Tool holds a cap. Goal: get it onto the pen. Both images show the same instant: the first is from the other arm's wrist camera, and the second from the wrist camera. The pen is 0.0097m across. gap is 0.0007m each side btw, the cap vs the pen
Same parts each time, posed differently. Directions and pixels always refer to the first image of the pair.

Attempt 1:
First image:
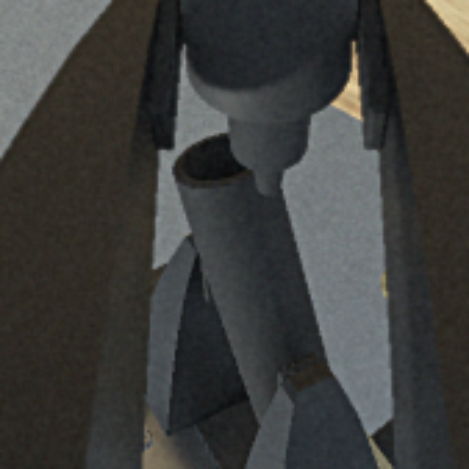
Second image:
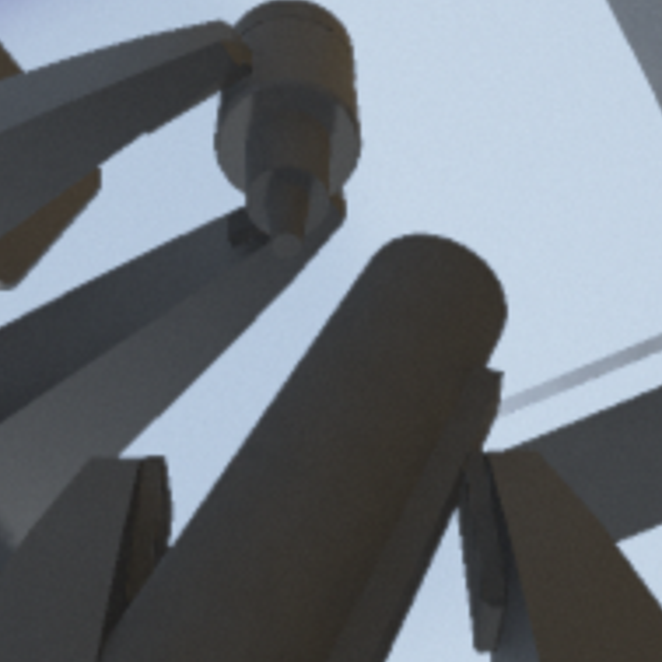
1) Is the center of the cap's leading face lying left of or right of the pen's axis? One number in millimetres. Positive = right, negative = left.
-6
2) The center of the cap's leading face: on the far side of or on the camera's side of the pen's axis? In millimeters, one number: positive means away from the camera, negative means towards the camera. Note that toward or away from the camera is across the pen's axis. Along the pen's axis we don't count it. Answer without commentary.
12

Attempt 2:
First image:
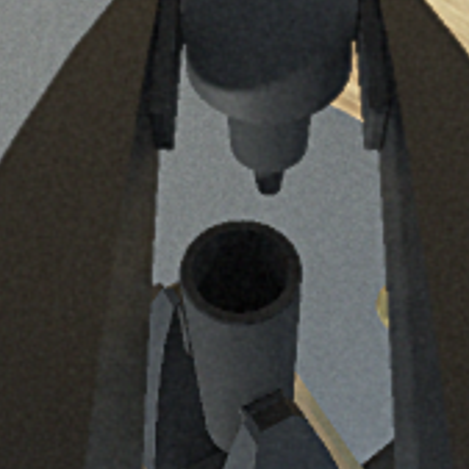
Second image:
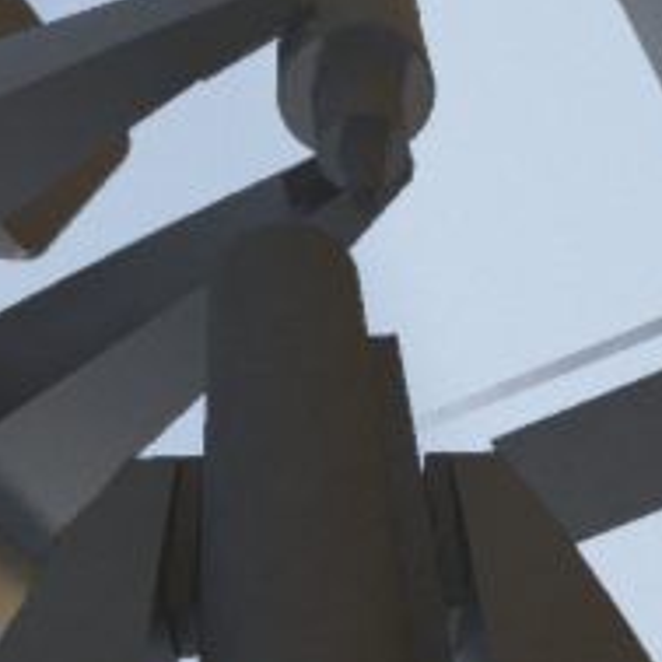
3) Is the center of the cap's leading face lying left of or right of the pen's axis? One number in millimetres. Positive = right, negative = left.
-3
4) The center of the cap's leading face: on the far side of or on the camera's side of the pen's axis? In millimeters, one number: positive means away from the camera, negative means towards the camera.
-11

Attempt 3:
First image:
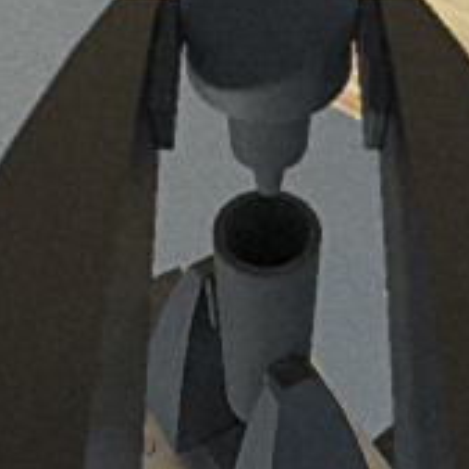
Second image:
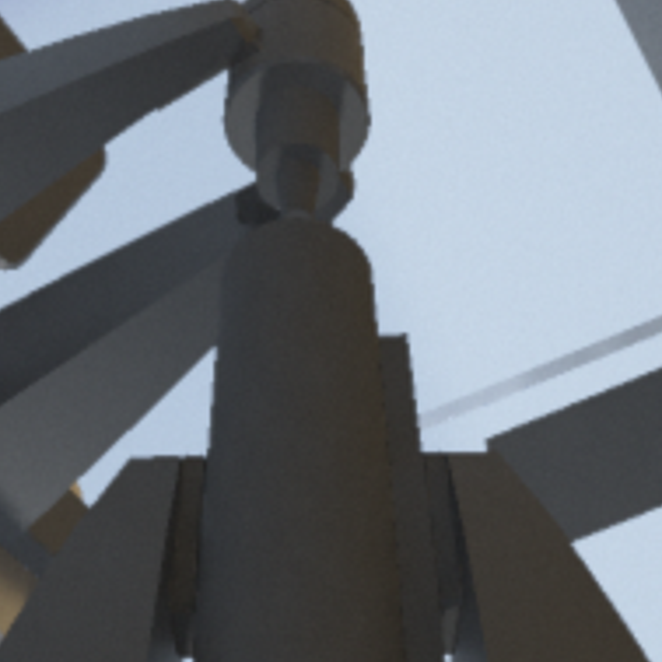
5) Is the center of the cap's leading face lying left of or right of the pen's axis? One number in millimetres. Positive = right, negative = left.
0
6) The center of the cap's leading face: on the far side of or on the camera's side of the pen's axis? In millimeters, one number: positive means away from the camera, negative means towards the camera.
0

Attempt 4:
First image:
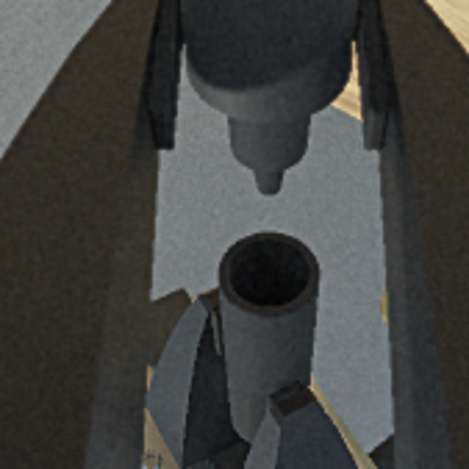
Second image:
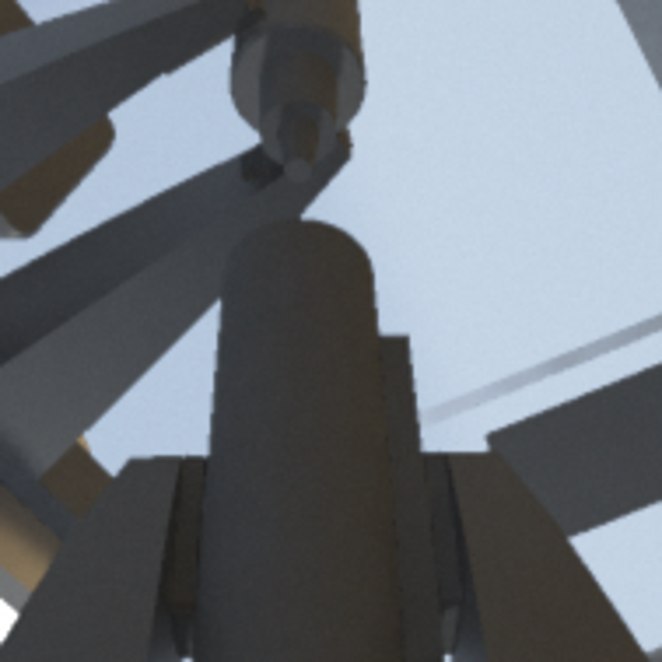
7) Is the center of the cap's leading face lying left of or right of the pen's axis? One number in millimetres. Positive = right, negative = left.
0
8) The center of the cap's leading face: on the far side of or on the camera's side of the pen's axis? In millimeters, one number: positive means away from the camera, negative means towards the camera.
0

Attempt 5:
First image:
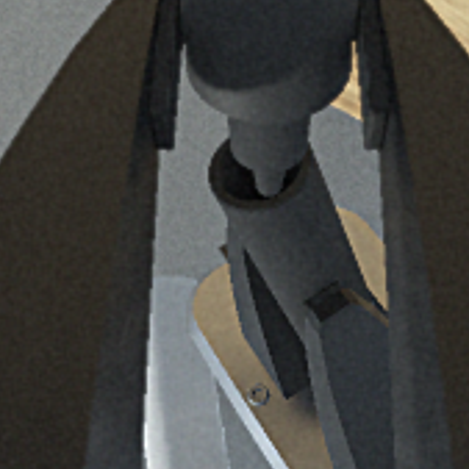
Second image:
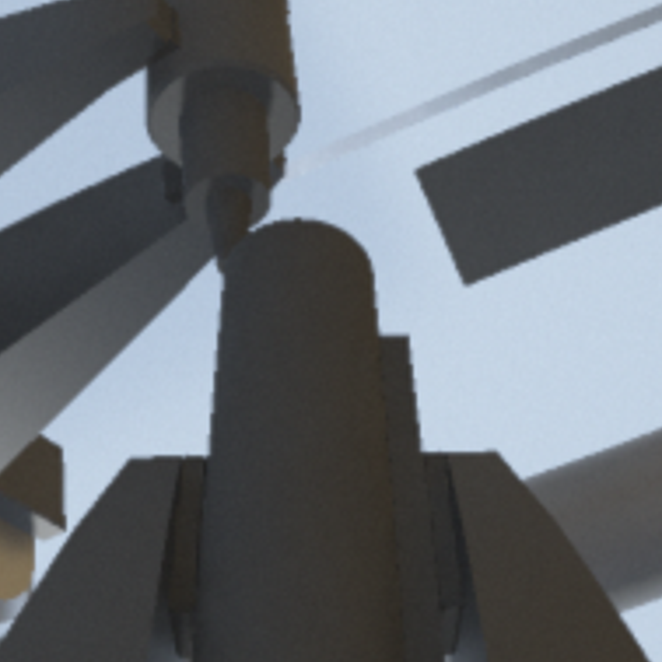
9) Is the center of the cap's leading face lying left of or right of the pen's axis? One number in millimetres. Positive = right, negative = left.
-1
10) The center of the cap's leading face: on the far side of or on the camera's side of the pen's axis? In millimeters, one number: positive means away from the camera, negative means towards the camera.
6

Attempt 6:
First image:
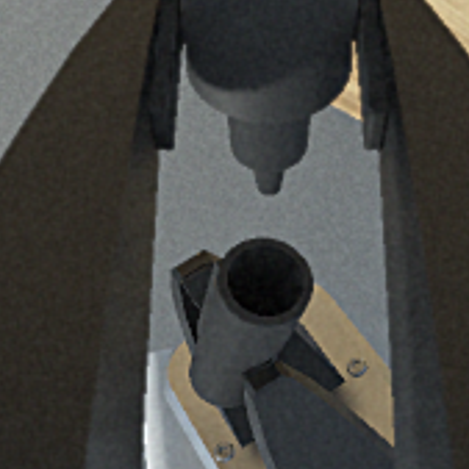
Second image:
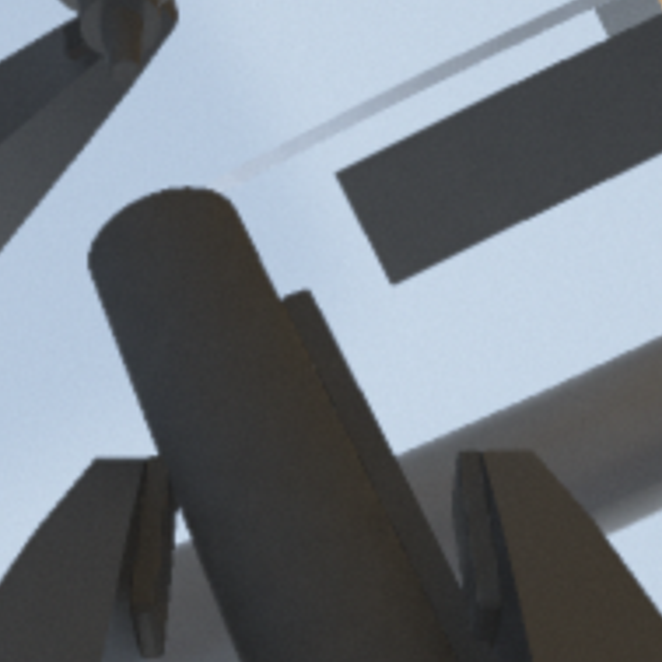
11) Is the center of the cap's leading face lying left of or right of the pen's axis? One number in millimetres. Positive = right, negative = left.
0
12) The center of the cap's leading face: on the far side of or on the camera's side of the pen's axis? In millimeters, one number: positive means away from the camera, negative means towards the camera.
2
